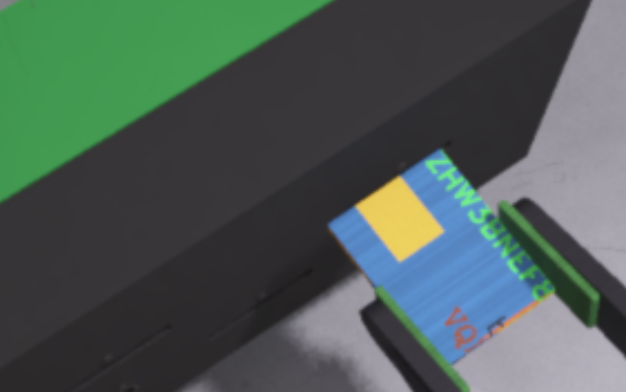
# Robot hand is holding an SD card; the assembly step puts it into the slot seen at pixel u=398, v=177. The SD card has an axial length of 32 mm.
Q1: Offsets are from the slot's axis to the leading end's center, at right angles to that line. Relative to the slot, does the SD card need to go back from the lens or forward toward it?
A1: Back from the lens, 17.0 mm.

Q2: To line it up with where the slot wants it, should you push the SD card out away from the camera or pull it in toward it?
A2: Push out

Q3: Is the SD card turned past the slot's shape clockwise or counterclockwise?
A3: counterclockwise

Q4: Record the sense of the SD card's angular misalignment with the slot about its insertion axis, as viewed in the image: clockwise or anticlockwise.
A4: anticlockwise

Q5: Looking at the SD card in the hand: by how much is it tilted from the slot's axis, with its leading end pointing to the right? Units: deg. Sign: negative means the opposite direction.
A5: +0.5

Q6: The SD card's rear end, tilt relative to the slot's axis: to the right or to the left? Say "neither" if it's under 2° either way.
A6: neither

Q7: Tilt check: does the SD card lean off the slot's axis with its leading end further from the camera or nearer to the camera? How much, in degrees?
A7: Nearer, 0.5°
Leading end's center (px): (383, 188)
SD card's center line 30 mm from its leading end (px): (490, 322)
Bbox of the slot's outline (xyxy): [345, 140, 451, 215]
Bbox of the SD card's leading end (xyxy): [327, 148, 439, 228]
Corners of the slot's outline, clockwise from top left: (346, 209), (451, 140), (449, 147), (345, 215)
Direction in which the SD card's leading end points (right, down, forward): [-0.58, -0.78, 0.24]
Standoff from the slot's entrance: 5.5 mm
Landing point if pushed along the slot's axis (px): (364, 165)
